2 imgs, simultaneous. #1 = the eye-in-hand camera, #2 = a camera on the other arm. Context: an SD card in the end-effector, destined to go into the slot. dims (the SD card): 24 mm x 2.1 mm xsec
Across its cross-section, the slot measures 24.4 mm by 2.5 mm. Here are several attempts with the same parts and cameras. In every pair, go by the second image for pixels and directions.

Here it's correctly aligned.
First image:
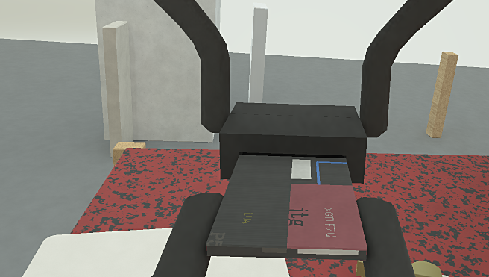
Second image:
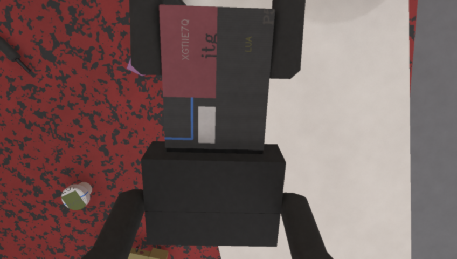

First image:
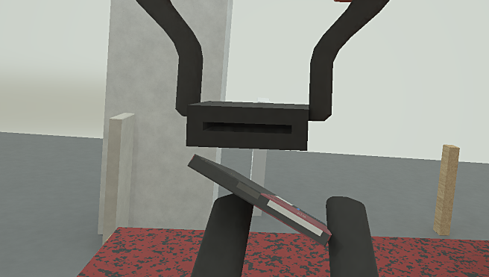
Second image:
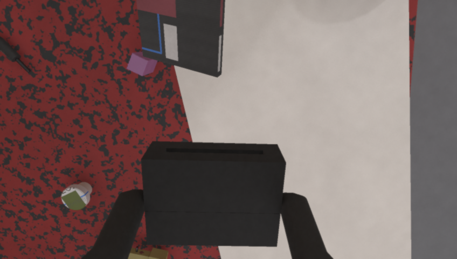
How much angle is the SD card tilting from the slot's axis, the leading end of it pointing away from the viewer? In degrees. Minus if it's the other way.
17
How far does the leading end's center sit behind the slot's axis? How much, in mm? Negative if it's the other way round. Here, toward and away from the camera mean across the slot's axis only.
14.8
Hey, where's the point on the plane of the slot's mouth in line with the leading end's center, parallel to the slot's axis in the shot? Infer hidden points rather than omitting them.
[181, 131]

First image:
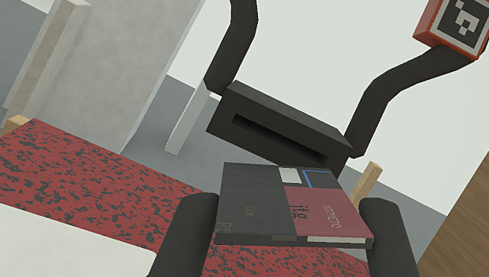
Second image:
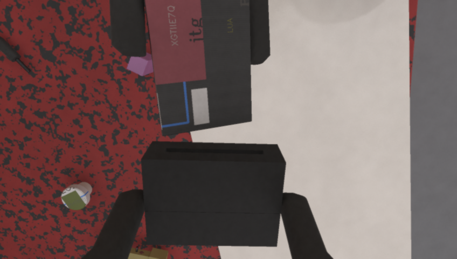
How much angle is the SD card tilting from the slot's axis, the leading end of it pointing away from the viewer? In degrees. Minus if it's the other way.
0
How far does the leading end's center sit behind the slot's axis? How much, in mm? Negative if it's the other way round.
5.7
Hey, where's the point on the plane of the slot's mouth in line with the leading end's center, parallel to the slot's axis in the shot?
[208, 142]
